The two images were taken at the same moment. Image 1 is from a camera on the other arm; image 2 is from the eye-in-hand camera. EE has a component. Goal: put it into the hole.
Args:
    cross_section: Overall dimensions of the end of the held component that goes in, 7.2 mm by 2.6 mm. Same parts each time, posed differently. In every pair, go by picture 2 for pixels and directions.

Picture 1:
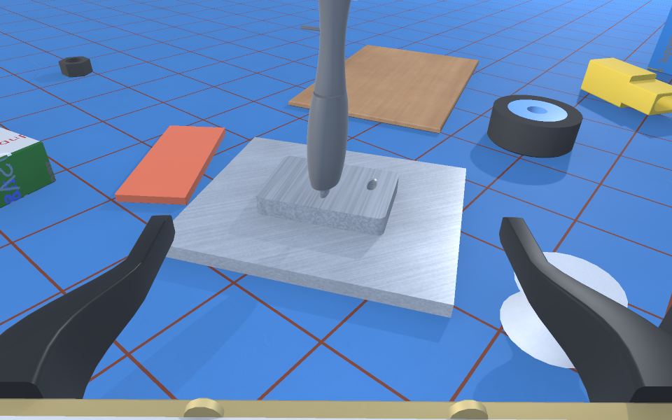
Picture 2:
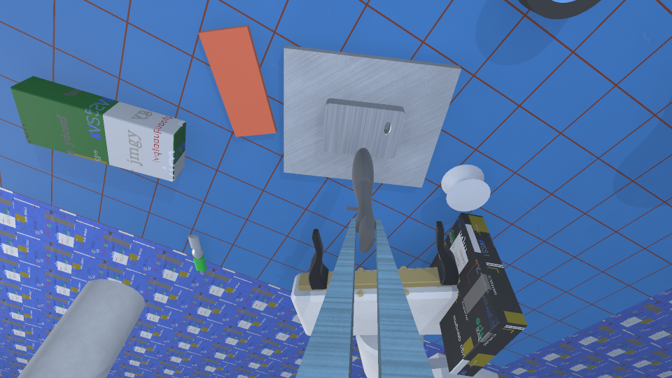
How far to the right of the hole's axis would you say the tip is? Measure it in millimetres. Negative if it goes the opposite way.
-17.1

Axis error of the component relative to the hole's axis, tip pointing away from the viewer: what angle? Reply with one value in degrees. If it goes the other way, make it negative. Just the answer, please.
2

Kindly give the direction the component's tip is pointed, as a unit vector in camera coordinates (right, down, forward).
[0.03, -0.60, 0.80]

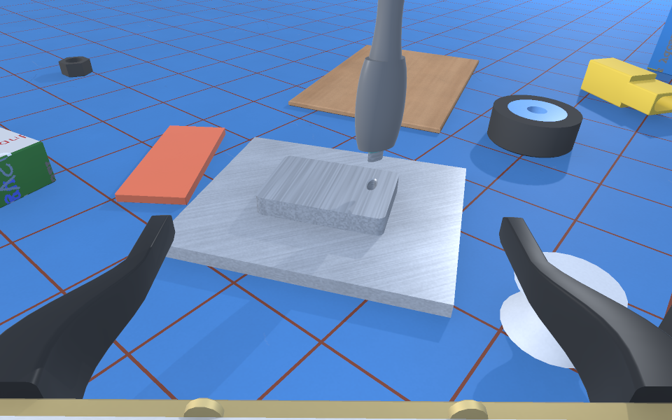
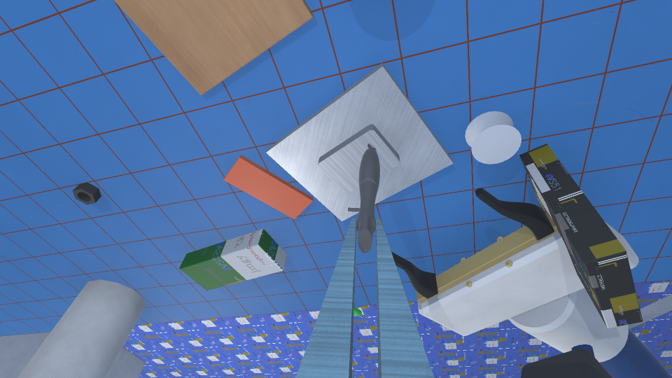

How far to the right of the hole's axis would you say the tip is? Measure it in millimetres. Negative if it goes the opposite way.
-0.9

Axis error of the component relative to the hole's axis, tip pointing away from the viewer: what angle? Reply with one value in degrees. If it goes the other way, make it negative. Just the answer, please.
4

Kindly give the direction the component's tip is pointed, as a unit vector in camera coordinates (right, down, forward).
[0.12, -0.60, 0.79]

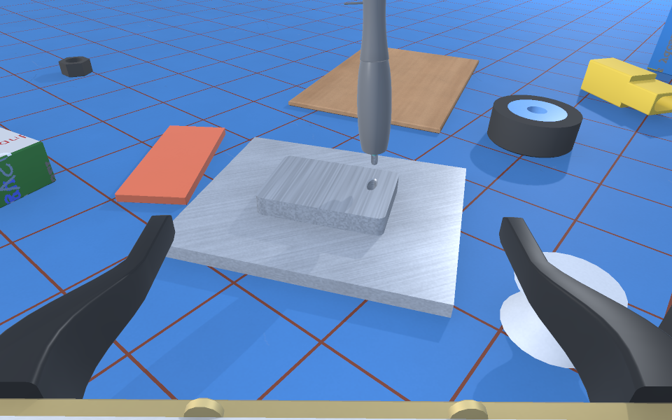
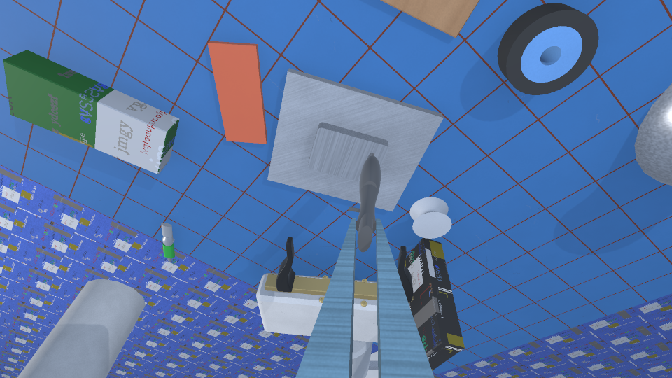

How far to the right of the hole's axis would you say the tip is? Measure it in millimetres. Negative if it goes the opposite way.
0.6

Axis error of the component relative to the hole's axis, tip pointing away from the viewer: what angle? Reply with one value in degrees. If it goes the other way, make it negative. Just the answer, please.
9

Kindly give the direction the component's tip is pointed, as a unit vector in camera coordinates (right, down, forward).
[0.13, -0.52, 0.85]
